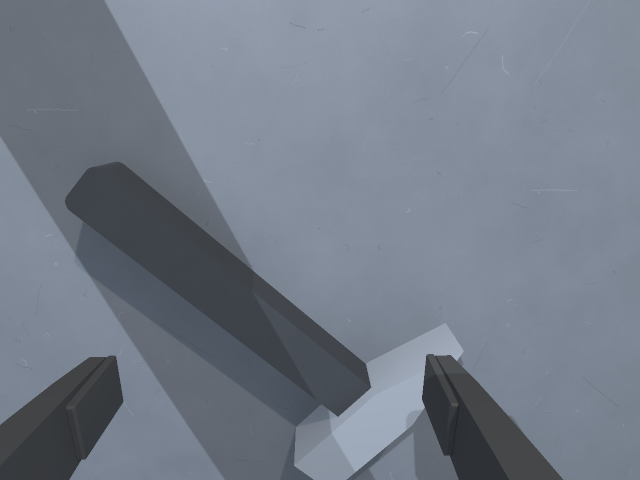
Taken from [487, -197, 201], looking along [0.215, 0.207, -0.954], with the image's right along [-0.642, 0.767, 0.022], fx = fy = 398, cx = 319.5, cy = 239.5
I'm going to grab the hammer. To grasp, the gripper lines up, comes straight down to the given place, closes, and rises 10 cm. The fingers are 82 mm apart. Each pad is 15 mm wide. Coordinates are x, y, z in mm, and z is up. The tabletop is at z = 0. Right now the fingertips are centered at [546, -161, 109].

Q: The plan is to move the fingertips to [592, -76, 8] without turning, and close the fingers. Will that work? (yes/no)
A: yes

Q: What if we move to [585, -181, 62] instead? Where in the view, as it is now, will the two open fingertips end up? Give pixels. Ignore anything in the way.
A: [77, 341] and [287, 341]

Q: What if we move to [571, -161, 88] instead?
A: [112, 388] and [357, 387]

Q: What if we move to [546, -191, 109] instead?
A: [19, 316] and [342, 315]
